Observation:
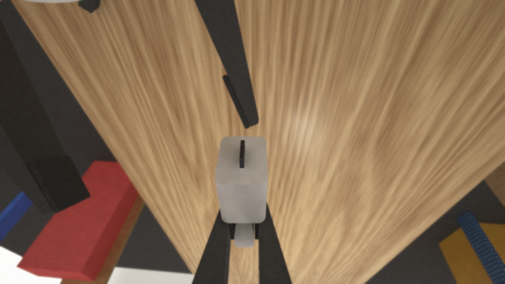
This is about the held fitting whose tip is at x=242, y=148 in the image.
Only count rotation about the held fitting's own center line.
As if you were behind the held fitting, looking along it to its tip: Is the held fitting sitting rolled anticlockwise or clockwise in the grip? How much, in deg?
0 degrees
